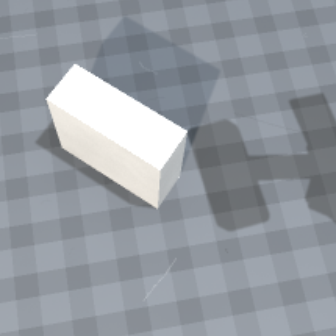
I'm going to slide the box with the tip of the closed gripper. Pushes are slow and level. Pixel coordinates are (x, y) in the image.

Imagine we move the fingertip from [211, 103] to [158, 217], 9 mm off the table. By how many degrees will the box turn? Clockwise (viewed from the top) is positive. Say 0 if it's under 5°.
32
